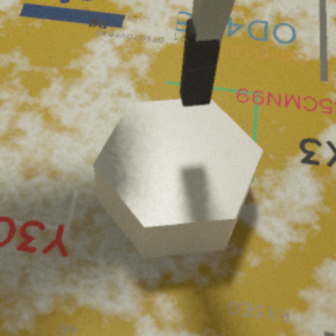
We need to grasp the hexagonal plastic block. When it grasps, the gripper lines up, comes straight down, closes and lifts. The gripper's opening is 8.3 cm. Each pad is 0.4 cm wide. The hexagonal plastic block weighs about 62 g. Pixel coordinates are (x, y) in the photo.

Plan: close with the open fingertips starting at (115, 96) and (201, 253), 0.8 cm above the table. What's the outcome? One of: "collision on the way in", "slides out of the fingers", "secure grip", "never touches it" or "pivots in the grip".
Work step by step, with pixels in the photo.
Way in: clear.
The fingers overlap it by 1.8 cm from their tips.
Width at the pads: 5.9 cm
Once gripped, the pads press on it about 10° from head-on.
Weight: about 62 g
Center of mass: (176, 176), 0.6 cm horizontally from the middle of where it's gripped
The pads can hold that.
Answer: secure grip
